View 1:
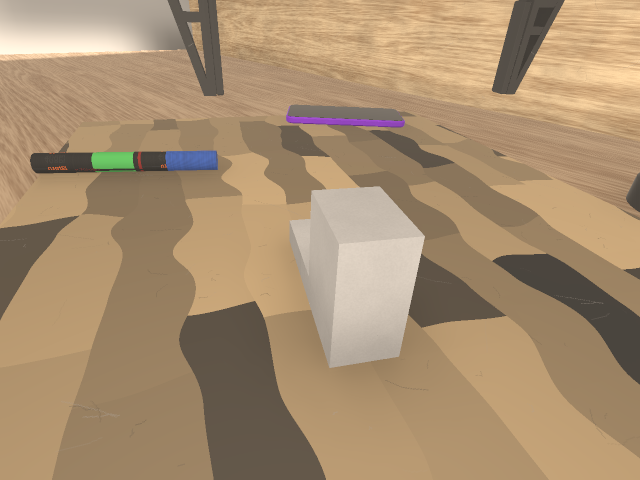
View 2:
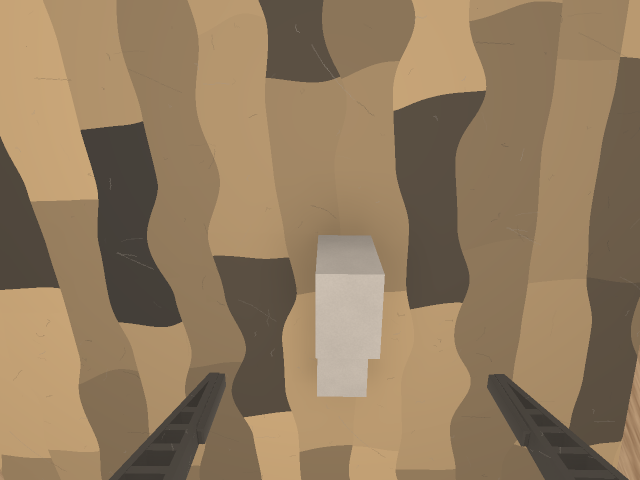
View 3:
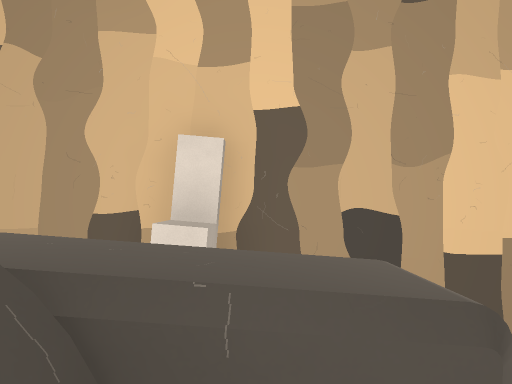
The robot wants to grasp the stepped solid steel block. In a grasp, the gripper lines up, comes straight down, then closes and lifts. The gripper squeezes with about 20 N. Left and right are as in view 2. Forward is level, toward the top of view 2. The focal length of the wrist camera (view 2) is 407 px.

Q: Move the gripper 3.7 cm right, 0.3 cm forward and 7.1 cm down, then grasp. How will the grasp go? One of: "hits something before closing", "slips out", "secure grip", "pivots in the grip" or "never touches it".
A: hits something before closing
